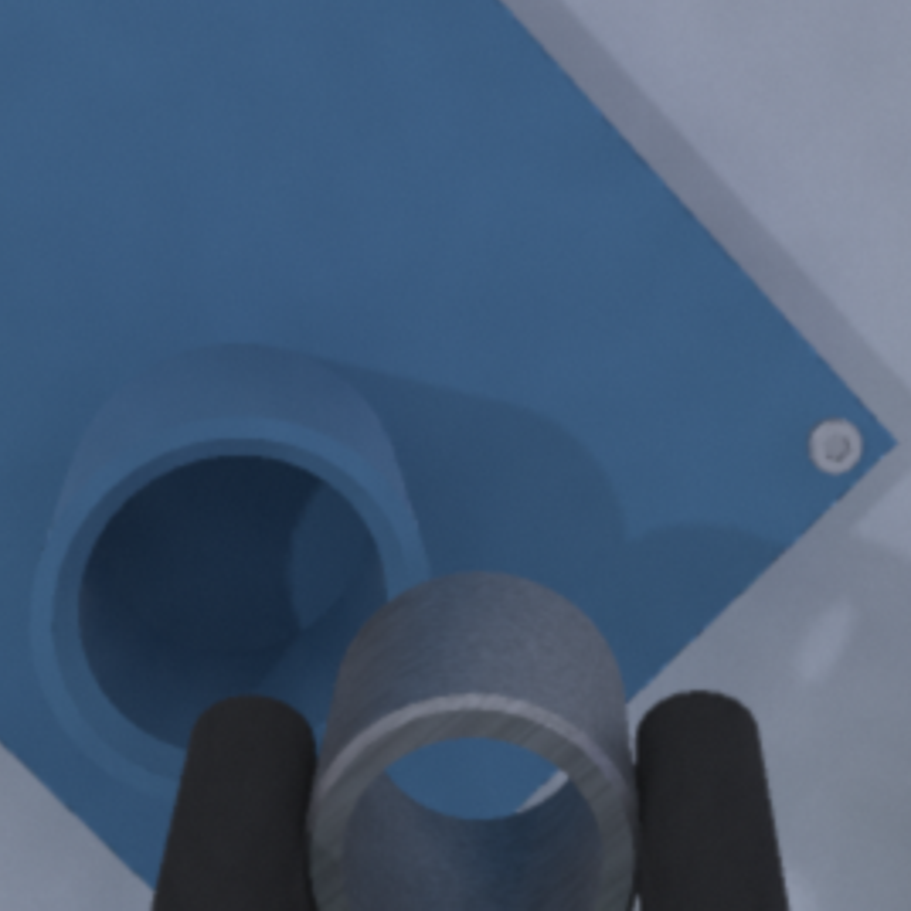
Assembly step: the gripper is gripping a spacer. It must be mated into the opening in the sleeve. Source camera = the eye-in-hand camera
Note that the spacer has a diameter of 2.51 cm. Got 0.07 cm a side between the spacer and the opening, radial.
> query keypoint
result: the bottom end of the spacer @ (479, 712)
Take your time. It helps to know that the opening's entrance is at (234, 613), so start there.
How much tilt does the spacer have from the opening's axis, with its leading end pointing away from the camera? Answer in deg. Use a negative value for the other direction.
-2
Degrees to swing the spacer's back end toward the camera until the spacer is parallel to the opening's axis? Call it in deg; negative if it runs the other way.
2
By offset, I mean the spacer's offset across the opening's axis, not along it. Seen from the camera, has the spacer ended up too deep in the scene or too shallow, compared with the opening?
Too deep
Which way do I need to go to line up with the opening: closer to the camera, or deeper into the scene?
Closer to the camera.
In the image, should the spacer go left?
Yes
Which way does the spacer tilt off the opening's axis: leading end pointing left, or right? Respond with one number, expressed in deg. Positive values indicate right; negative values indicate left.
9
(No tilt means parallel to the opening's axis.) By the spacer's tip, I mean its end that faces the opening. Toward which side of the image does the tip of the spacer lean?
Right
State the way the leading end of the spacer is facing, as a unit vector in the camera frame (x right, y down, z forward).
[-0.01, -0.11, 0.99]
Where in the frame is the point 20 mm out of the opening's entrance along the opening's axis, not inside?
(234, 704)
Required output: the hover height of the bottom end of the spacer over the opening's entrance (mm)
4.4 mm
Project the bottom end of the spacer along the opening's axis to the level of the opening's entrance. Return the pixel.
(472, 693)
